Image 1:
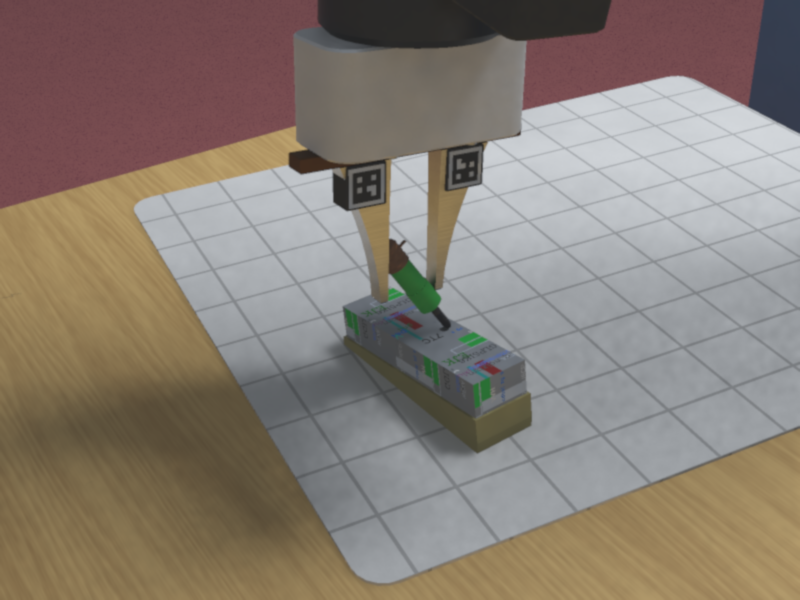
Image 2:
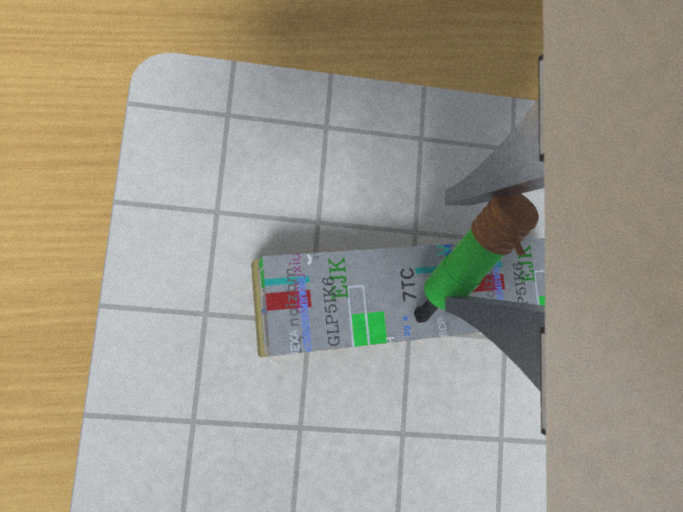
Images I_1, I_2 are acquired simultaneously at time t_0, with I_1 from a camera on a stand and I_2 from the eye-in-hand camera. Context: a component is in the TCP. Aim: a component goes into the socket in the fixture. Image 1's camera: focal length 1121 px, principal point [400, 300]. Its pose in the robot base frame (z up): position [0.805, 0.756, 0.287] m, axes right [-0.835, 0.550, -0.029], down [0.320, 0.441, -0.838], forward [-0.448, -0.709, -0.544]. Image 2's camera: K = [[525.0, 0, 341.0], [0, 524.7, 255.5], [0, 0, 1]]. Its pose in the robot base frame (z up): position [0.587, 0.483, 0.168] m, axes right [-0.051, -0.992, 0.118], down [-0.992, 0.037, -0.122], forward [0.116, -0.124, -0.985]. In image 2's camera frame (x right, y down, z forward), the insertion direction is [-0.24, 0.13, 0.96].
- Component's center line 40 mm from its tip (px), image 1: [394, 260]
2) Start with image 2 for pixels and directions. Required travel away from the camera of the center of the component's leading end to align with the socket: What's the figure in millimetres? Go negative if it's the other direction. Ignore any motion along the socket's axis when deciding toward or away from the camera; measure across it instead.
1
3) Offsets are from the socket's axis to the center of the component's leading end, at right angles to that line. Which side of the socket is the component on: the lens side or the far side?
the lens side
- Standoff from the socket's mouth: 1 mm
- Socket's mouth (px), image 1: [444, 329]
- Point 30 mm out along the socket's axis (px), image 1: [438, 263]
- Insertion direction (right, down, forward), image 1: [0.10, 0.88, 0.46]
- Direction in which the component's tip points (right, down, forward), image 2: [-0.33, 0.58, 0.74]
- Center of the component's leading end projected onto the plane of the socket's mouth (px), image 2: [417, 320]
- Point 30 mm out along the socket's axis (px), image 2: [472, 309]
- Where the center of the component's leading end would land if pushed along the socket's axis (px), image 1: [449, 328]
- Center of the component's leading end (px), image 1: [449, 326]
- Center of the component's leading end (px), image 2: [418, 319]
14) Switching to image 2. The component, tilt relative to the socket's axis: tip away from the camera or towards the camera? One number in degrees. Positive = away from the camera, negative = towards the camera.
-10
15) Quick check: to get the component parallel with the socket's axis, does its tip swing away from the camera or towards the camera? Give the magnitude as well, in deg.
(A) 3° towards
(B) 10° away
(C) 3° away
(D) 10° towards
B
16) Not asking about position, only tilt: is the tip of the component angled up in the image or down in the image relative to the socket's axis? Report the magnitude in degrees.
Down, 28°
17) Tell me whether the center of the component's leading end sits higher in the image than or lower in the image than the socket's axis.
Lower
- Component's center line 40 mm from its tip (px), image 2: [498, 229]
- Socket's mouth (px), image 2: [420, 313]
